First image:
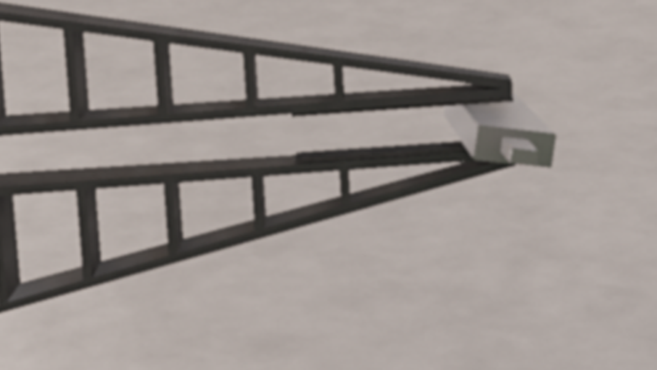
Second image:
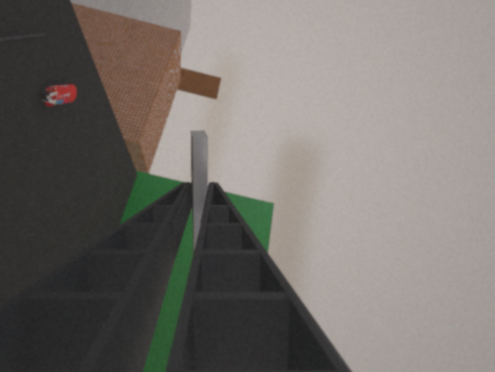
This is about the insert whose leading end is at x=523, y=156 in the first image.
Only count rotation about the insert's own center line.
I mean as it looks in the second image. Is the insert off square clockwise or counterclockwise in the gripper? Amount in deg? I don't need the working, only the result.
11° counterclockwise

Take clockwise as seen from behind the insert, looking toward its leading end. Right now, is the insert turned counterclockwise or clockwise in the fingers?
Counterclockwise

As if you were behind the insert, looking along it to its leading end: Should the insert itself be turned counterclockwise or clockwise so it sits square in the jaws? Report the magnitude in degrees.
11° clockwise
